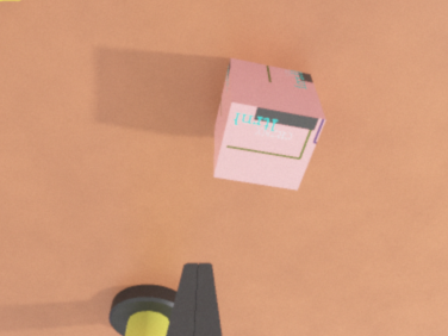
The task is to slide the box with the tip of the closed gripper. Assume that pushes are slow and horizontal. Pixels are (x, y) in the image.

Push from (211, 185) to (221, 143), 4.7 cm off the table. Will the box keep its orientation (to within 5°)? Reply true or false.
false
